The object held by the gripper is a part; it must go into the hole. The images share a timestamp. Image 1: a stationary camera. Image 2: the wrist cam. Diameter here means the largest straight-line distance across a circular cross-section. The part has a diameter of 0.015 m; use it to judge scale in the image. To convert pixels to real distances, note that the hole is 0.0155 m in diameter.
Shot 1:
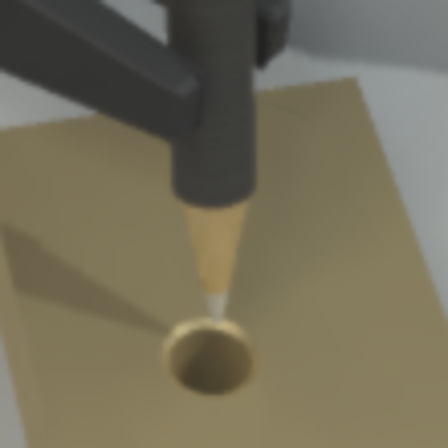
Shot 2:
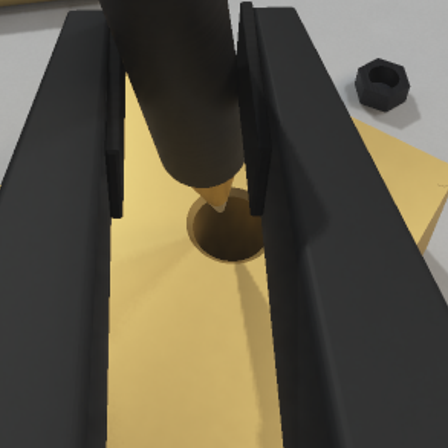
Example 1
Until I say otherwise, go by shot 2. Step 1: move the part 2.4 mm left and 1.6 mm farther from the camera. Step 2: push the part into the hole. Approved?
Not yet. That move goes the wrong way. Swing the part's upper end 6° right and 15° farther from the camera, pivoting on its leading end. Move the part 2.4 mm right and 1.6 mm farther from the camera. Then guide it straight in.

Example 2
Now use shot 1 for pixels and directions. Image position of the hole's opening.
(210,357)

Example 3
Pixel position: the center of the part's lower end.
(217,321)

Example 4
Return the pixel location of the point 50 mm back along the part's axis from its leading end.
(211,97)

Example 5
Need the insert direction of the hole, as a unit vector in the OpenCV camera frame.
[0.09, 0.62, 0.78]

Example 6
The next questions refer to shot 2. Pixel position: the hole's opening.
(230,224)

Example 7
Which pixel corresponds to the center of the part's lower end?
(220,208)

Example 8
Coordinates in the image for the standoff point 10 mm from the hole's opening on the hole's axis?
(233,196)

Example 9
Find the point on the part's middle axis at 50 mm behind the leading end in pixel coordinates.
(189,93)

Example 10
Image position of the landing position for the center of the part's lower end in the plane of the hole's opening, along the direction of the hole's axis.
(218,229)

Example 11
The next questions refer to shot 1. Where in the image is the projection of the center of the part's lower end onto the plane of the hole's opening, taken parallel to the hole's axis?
(214,345)
